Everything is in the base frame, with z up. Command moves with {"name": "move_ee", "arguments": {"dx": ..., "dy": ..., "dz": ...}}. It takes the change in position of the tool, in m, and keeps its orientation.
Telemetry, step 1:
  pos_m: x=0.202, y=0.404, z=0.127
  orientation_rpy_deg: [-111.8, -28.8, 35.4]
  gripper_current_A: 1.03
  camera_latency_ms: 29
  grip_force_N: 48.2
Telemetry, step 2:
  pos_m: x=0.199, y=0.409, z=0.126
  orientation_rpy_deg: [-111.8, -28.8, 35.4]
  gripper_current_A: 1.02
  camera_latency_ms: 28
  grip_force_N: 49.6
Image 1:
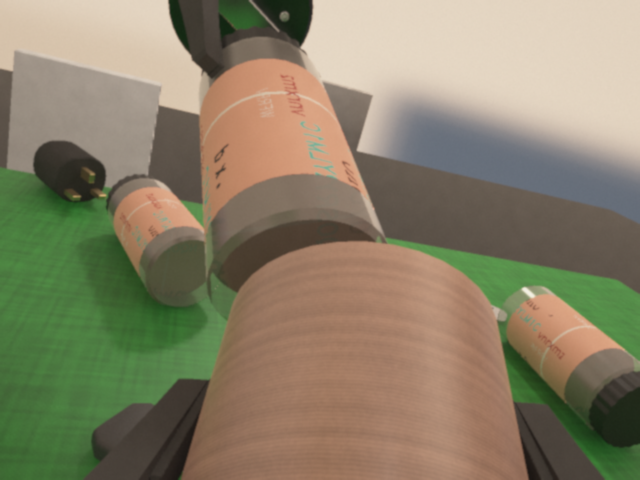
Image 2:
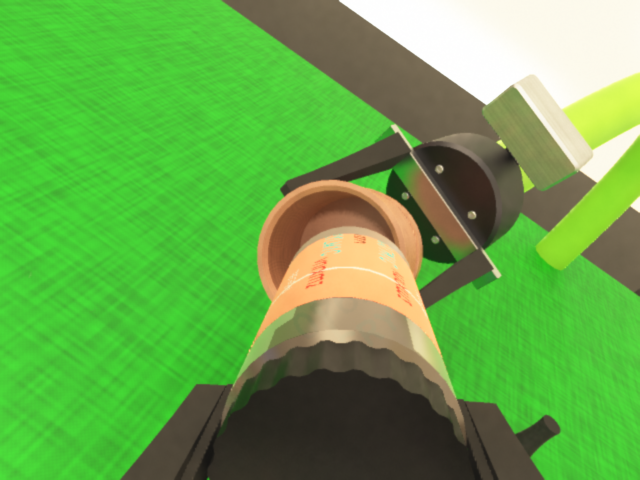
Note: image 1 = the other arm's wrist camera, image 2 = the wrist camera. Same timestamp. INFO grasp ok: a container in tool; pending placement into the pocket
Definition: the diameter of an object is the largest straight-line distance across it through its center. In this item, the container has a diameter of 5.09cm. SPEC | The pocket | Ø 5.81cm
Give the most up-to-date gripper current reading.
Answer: 1.02 A
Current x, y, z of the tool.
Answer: x=0.199, y=0.409, z=0.126
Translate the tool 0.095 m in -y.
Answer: {"name": "move_ee", "arguments": {"dx": 0.000, "dy": -0.095, "dz": 0.000}}
